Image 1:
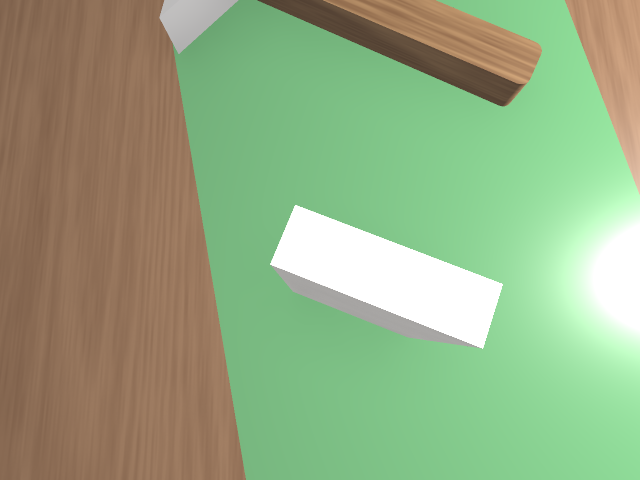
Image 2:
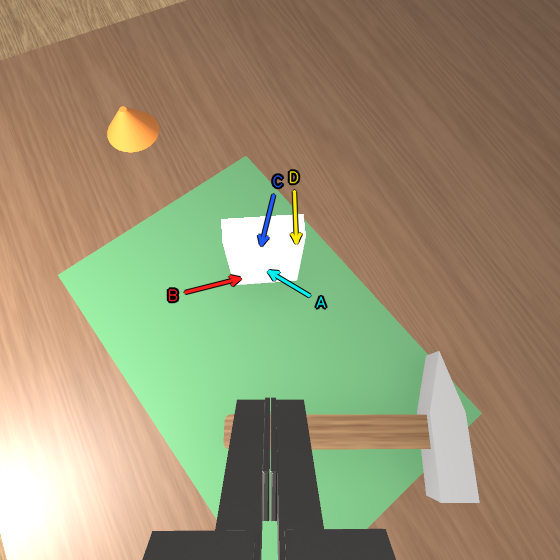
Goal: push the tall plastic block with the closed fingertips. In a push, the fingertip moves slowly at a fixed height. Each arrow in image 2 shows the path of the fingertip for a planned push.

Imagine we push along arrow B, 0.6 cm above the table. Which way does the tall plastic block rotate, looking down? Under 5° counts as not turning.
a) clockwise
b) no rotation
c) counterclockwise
b
